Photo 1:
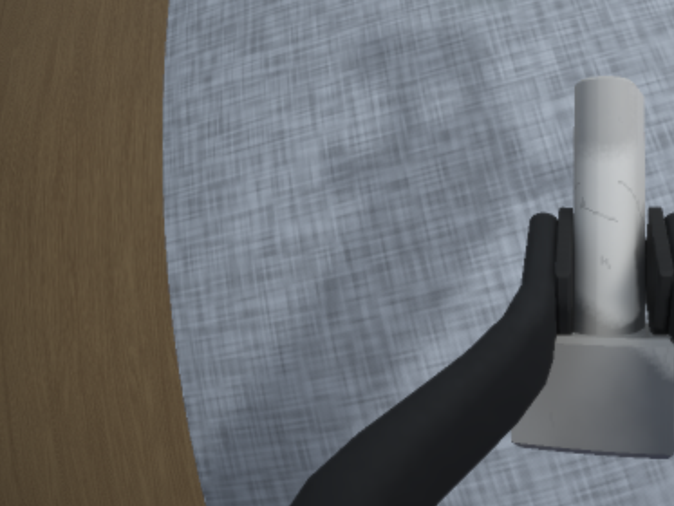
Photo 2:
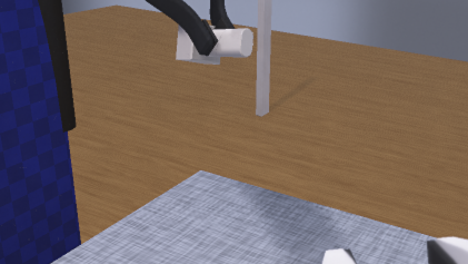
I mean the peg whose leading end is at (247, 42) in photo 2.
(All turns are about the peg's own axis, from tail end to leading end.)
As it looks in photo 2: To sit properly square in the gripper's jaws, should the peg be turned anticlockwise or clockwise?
anticlockwise
